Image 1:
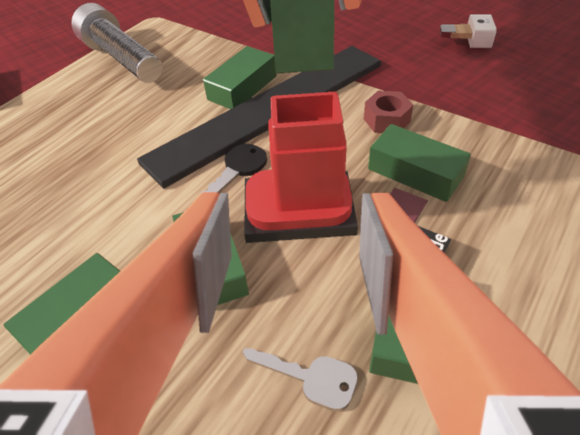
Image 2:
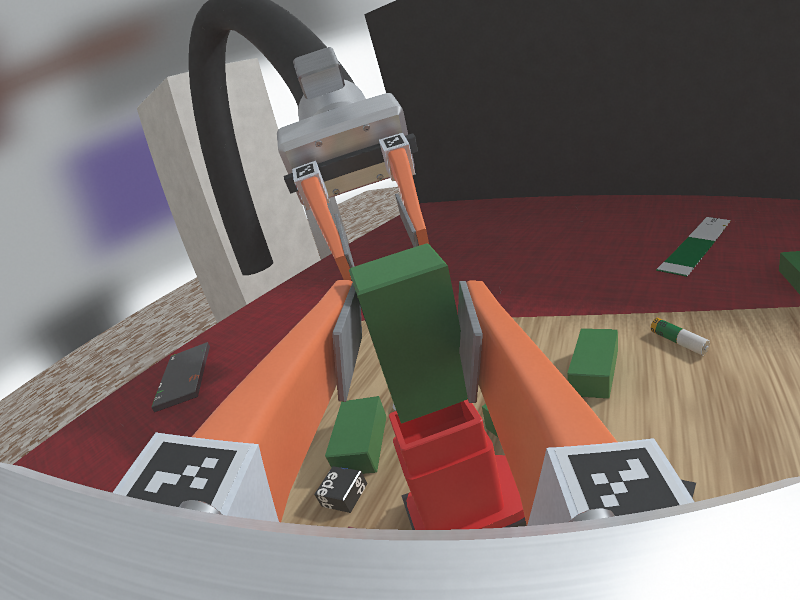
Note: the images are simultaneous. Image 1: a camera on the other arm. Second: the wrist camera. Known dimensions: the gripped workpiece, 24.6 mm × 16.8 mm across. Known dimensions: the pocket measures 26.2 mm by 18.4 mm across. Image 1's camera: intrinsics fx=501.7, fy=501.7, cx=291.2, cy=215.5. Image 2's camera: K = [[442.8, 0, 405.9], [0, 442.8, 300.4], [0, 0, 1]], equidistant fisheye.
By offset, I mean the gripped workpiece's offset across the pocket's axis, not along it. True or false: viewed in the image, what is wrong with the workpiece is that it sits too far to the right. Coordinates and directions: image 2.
True
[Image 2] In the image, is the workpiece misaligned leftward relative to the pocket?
No
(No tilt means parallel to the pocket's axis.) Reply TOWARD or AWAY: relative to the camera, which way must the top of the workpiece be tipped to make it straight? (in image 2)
AWAY
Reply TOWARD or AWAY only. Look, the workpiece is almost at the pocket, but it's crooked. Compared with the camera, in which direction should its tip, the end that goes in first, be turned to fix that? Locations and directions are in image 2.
TOWARD
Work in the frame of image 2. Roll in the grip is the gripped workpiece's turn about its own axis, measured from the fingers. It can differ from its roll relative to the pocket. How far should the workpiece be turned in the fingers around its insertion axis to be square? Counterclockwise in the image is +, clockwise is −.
-16°
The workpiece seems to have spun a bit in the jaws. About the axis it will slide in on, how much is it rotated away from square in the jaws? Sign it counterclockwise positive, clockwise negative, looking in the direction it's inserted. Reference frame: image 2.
16°
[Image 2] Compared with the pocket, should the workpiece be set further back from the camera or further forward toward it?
Further back
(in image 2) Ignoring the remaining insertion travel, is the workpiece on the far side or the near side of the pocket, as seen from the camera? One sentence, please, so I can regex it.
It is on the near side.
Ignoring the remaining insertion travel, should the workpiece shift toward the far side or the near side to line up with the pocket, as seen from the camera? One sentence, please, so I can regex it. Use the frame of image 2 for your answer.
It should shift toward the far side.
